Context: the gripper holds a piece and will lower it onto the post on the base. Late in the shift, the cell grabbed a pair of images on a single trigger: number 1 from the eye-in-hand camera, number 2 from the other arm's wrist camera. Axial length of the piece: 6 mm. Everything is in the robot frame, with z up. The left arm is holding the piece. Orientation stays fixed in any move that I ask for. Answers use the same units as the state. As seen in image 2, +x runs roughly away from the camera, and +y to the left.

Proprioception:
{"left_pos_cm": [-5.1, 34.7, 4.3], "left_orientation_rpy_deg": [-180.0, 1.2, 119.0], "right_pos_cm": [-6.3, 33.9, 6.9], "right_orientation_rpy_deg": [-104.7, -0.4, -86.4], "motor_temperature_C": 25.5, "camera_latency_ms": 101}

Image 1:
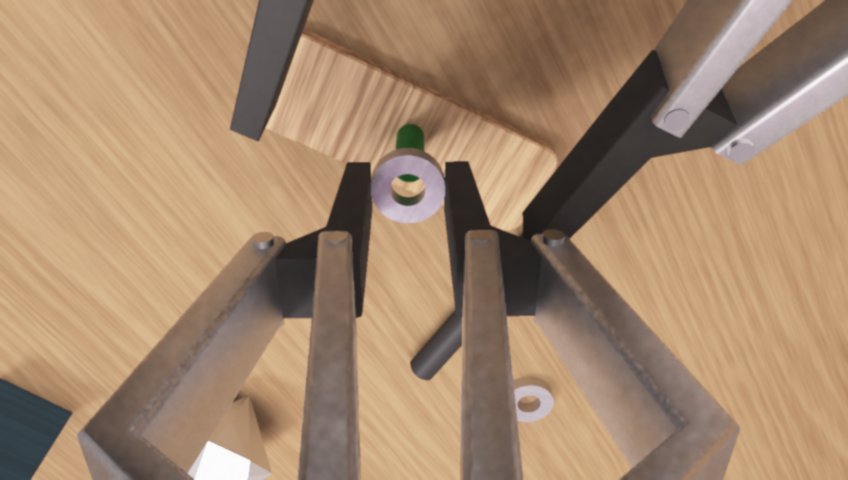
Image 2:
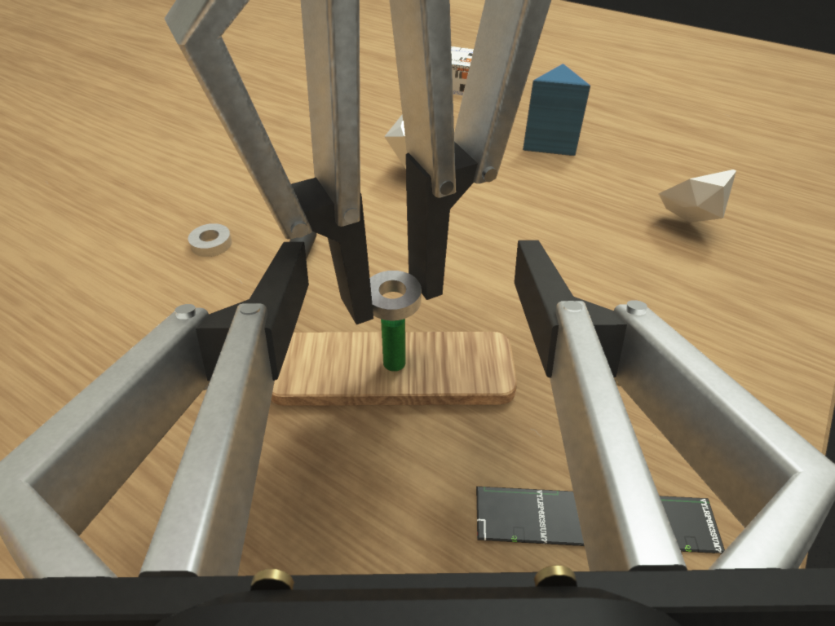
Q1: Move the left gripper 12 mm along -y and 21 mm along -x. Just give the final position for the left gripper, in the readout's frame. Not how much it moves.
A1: [-7.2, 33.5, 4.3]

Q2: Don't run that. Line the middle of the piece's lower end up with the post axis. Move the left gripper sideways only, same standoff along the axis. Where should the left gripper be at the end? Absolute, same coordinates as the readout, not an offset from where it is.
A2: [-5.1, 34.7, 4.3]
